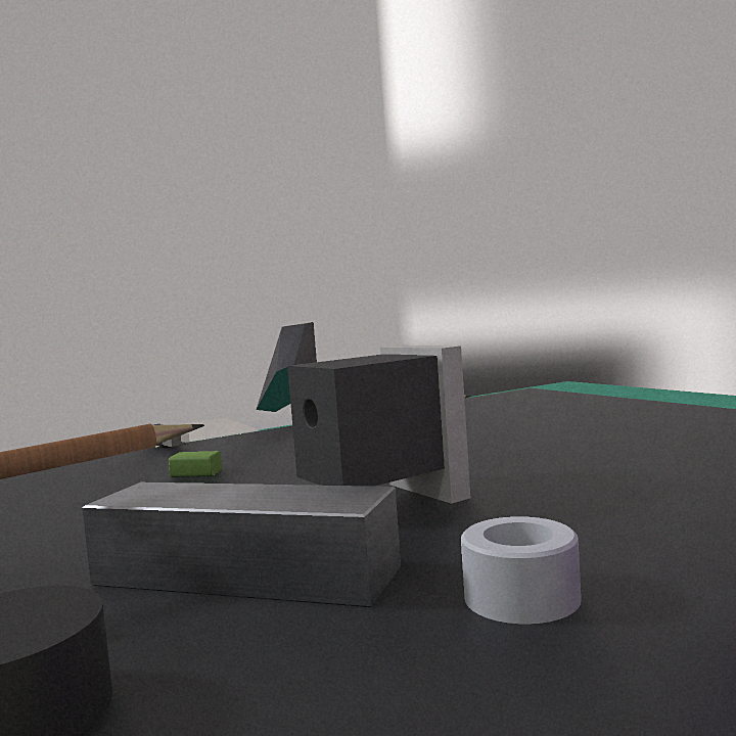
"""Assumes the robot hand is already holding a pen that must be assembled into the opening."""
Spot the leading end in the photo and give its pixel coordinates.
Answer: (203, 425)
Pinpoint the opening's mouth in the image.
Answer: (310, 413)
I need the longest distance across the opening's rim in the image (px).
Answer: 28
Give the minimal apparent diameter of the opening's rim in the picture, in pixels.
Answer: 13
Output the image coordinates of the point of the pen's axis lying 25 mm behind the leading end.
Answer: (128, 440)
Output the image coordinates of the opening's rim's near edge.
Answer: (316, 412)
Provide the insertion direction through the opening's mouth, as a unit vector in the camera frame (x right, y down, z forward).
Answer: [0.83, -0.11, 0.55]
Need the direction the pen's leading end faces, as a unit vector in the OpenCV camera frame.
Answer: [0.83, -0.14, 0.55]
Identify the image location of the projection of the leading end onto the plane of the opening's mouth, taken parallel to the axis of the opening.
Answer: (312, 407)
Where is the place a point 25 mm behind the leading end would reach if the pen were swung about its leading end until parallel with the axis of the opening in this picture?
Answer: (128, 437)
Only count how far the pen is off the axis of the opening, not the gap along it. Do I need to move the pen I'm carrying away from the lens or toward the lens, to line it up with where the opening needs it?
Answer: I need to move it away from the lens.
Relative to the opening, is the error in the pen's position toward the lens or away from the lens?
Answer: Toward the lens
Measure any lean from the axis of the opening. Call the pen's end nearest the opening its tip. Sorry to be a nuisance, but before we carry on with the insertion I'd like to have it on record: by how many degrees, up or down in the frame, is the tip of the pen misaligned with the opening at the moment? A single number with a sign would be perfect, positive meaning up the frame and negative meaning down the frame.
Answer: +2°
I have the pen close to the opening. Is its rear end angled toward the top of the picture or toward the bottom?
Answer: Bottom
